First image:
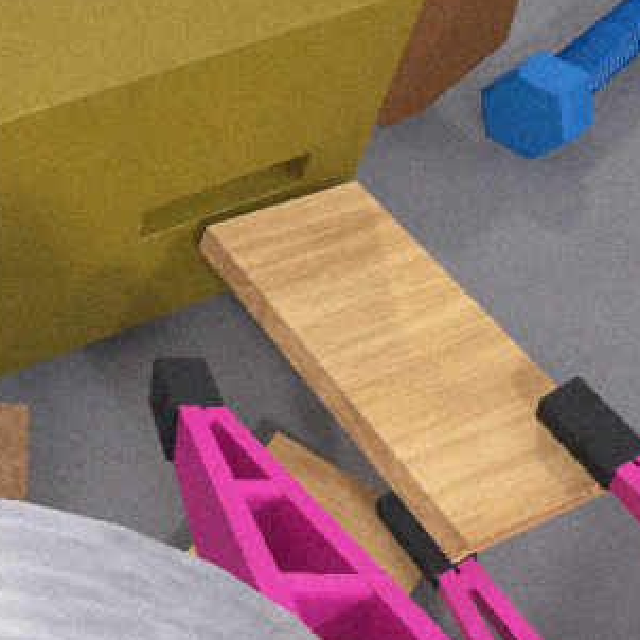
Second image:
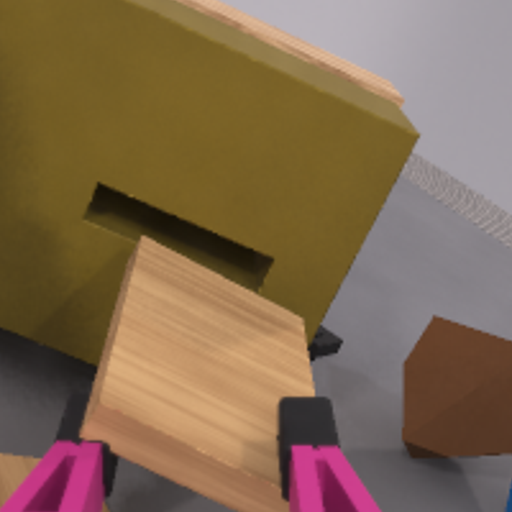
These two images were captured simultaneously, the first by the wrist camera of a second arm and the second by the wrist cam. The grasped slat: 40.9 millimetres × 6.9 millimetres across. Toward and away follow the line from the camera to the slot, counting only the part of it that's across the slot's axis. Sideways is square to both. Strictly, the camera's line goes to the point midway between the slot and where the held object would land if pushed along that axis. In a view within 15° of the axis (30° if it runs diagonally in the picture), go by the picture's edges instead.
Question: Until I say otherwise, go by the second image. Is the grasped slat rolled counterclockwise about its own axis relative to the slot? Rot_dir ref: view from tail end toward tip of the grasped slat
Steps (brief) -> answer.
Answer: Across its tip, its midline runs from (135, 247) to (294, 330)
Matched to the slot, that would run from (132, 254) to (298, 324)
So it's rolled about 4° clockwise
So: No
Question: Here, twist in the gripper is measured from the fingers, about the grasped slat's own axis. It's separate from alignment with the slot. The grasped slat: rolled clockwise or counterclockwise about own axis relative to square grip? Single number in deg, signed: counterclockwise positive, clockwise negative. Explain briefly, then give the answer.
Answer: Across its tip, its midline runs from (135, 247) to (294, 330)
Square in the fingers, that would run from (125, 288) to (307, 290)
So it's rolled about 28° clockwise
So: -28
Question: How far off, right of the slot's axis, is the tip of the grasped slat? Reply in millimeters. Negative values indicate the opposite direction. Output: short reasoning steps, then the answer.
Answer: Tip at (216, 289), slot at (179, 239)
Gap along the axis ≈ 5.1 mm
Pushed straight in, it lands at (216, 282)
Its miss has a component of 40.9 px right
Scale that way ≈ 4.39 px/mm
Offset = 40.9 / 4.39 = 9.3 mm
So: 9.3
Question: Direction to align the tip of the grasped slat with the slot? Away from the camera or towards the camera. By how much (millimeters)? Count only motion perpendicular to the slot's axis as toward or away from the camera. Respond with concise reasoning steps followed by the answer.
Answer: The second image: tip at (216, 289), slot at (179, 239)
The first image: tip at (278, 213), slot at (226, 196)
Let g be the gap along the axis, d the offset away from the second image's camera, and s the offset to the right in the second image
s ≈ 9.3 mm
In the second image it looks 9.7 mm out along the axis: 0.3 g + 0.95 d - 0.06 s = 9.7
In the first image it looks 10.4 mm out along the axis: 0.85 g + 0.5 d + 0.16 s = 10.4
Solving: g = 5.1 mm, d = 9.2 mm
So: Towards, 9.2 mm
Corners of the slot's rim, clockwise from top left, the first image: (144, 212), (312, 152), (301, 182), (139, 241)
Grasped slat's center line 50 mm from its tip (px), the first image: (425, 378)
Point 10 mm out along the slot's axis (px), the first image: (252, 226)
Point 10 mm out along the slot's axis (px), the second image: (177, 253)
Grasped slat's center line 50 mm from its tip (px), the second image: (212, 384)
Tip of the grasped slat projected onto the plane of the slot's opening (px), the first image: (264, 198)
